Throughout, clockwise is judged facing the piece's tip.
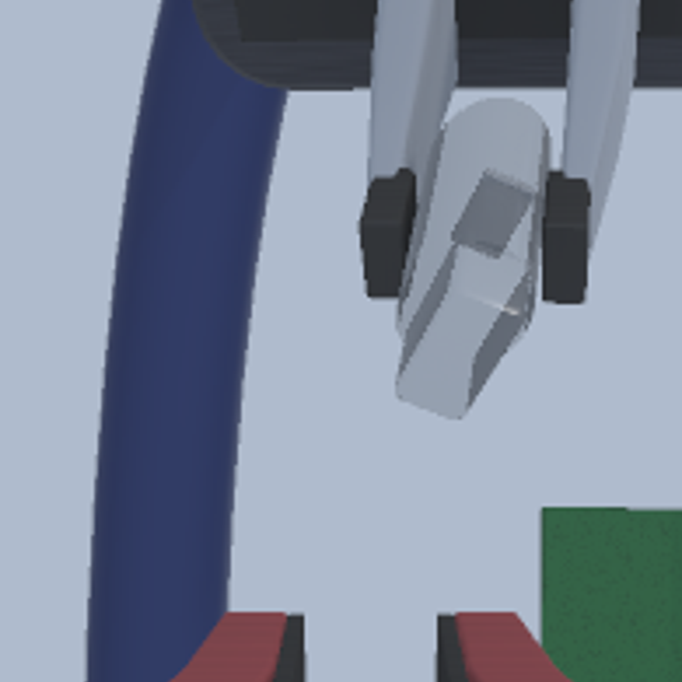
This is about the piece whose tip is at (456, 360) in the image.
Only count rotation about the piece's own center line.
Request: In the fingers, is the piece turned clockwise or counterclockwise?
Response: clockwise

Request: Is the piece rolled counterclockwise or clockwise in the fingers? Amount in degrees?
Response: 26 deg clockwise

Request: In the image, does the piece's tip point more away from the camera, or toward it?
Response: toward
